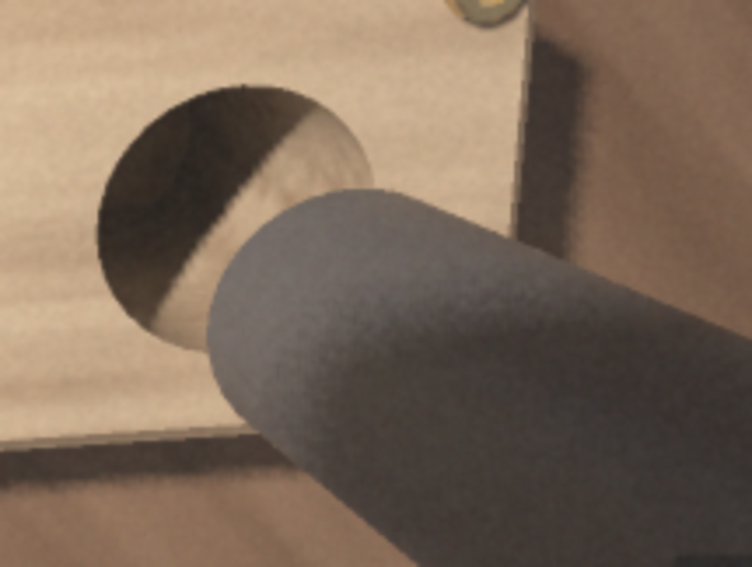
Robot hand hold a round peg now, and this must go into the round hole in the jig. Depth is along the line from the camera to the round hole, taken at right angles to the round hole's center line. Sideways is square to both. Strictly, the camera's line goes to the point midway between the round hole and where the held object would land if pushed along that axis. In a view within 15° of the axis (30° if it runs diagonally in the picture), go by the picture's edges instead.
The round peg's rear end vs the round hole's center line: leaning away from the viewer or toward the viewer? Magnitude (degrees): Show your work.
If it were straight, the round peg would be seen about 33° from end-on
It's seen about 33° from end-on
Its rear end leans 33 - 33 = 0°
Final answer: 0°

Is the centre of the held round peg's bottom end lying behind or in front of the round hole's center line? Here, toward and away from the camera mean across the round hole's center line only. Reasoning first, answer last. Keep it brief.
Tip at (330,313), round hole at (236,222)
Gap along the axis ≈ 10.9 mm
Pushed straight in, it lands at (258,269)
Its miss has a component of 45.8 px away from the viewer
Scale that way ≈ 11.92 px/mm
Offset = 45.8 / 11.92 = 3.8 mm
Final answer: Behind

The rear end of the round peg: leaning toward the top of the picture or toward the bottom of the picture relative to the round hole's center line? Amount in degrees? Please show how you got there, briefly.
Tip at (330,313)
30 mm back along its center line: (632,497)
If it were straight, that would be at (632,497)
The difference has a component of 0.0 px toward the top of the picture
At about 19.66 px/mm, that's 0.0 / 19.66 = 0.0 mm
Its rear end leans asin(0.0 / 30) = 0° that way
Final answer: 0°

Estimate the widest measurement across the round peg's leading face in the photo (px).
226

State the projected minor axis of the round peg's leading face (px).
195

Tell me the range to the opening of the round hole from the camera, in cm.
12.9 cm

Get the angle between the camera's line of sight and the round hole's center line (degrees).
29

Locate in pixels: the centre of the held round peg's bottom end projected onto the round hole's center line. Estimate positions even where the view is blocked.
(306,261)
